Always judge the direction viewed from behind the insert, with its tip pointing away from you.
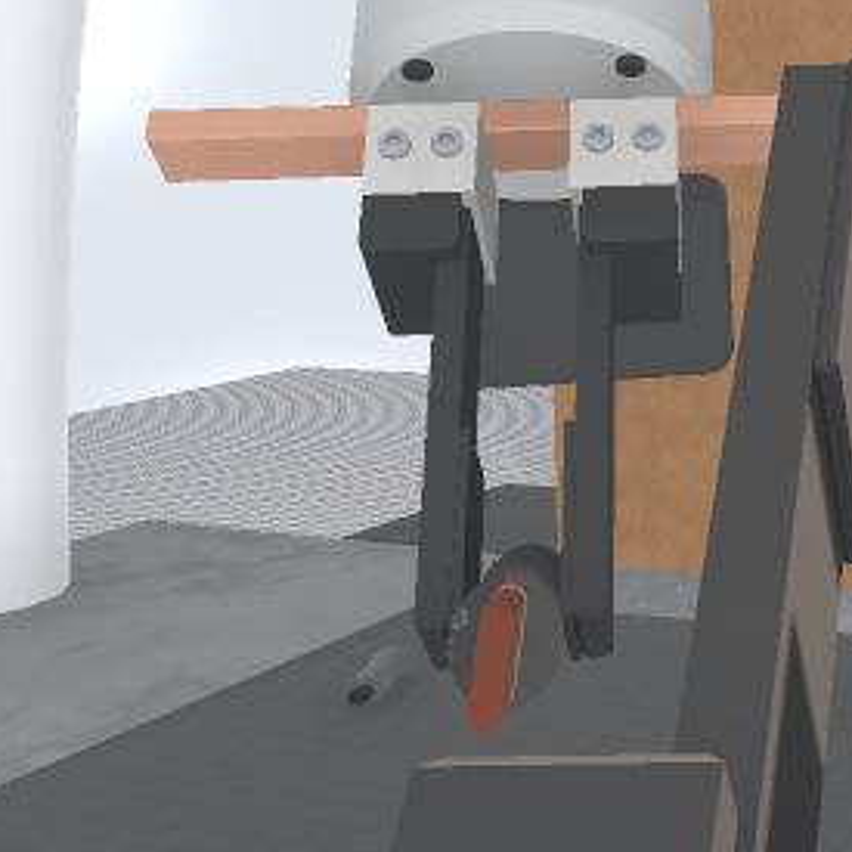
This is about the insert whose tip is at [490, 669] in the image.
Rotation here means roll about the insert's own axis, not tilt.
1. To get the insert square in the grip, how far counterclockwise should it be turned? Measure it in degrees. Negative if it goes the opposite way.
-9
